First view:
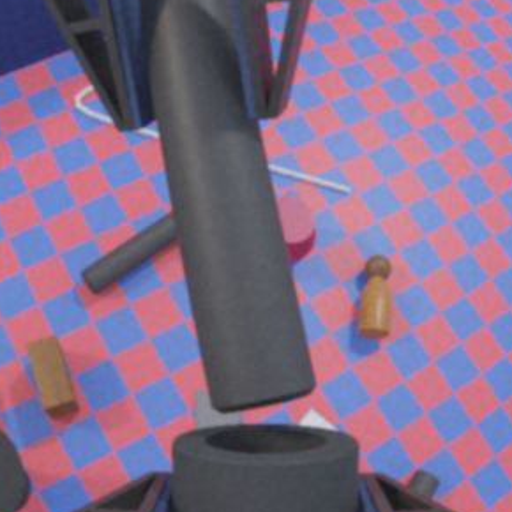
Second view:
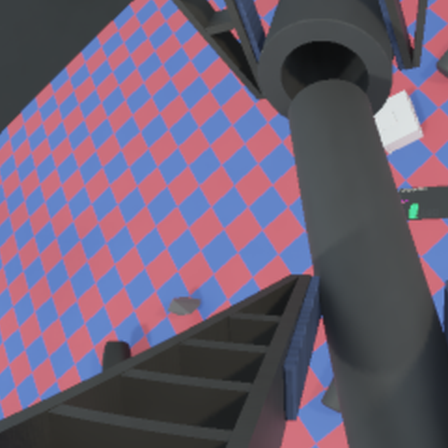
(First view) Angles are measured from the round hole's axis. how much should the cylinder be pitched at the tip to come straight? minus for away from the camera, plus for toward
-5°
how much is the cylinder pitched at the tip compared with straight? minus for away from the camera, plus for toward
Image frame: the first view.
+5°
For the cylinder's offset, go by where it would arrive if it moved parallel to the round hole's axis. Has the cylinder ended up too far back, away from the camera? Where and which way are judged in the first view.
Yes
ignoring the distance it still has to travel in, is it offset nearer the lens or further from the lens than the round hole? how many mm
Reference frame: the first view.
further from the lens, 5 mm
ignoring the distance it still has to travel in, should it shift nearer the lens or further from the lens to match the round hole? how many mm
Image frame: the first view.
nearer the lens, 5 mm
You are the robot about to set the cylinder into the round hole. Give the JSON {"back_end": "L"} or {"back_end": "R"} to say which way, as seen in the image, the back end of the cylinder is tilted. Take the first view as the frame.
{"back_end": "L"}
